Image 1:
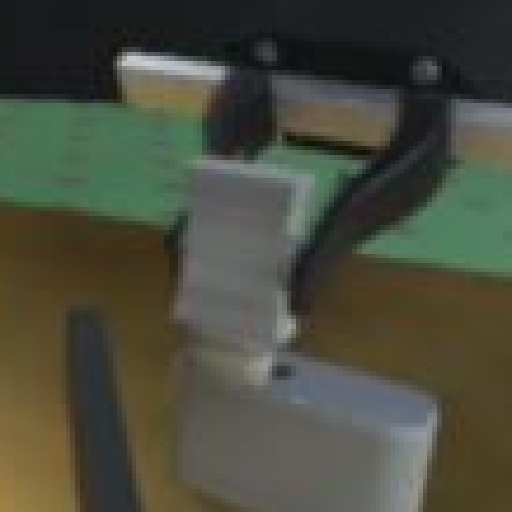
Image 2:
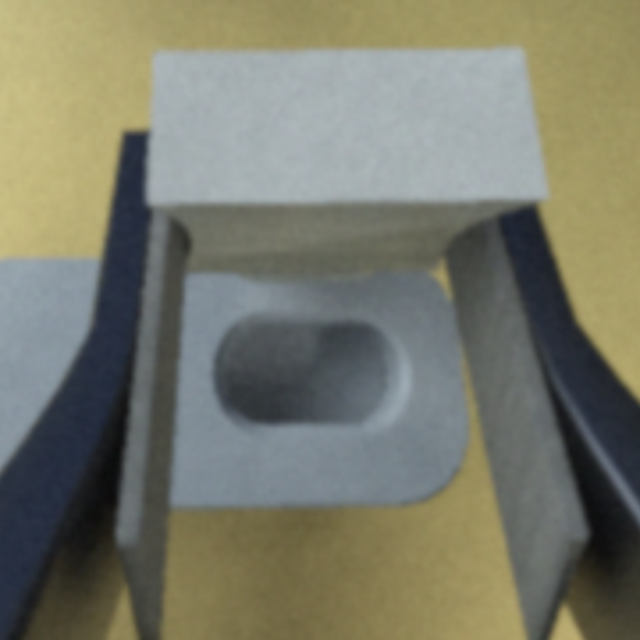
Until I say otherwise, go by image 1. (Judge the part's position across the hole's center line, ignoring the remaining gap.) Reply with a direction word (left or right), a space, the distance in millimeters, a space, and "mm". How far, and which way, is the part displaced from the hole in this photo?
left 4 mm

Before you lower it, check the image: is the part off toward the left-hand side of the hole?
Yes

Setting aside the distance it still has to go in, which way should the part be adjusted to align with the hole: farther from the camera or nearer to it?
Farther

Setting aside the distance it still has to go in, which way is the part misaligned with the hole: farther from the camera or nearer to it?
Nearer

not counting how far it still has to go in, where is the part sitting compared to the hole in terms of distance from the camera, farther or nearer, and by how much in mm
nearer, 11 mm
